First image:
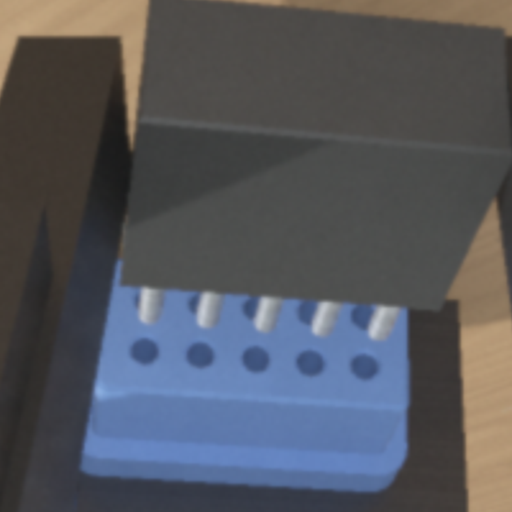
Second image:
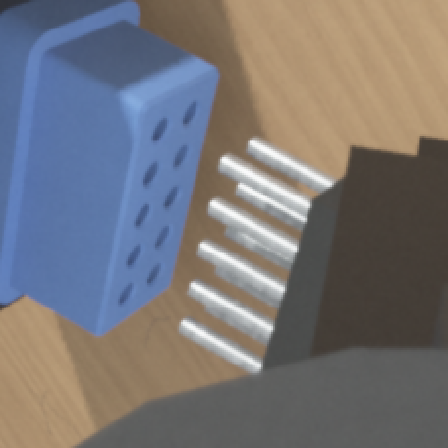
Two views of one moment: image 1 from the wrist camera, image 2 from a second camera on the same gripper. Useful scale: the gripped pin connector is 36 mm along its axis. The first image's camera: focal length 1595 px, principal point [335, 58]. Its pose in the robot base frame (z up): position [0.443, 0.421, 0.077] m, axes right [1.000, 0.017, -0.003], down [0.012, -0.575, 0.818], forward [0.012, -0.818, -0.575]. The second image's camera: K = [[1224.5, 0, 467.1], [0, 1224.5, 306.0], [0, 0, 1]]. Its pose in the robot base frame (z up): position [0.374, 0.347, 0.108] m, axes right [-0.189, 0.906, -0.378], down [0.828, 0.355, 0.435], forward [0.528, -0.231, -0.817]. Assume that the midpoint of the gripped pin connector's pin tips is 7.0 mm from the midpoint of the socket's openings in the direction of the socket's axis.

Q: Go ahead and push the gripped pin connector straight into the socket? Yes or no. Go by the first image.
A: Yes. It's lined up and straight, so push it straight in.
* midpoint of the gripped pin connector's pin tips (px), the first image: [266, 296]
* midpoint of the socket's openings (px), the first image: [257, 331]
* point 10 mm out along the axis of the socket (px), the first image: [270, 282]
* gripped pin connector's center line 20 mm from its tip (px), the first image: [298, 182]
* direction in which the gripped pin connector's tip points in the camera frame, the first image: [-0.16, 0.57, 0.81]
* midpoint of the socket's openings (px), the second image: [159, 206]
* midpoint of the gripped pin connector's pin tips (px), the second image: [217, 237]
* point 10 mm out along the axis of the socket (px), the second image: [241, 252]
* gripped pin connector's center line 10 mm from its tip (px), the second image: [300, 283]
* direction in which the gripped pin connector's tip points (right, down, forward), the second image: [-0.87, -0.47, 0.15]
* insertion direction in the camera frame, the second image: [-0.87, -0.47, 0.15]
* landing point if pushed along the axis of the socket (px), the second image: [160, 206]
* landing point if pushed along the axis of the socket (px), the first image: [257, 329]
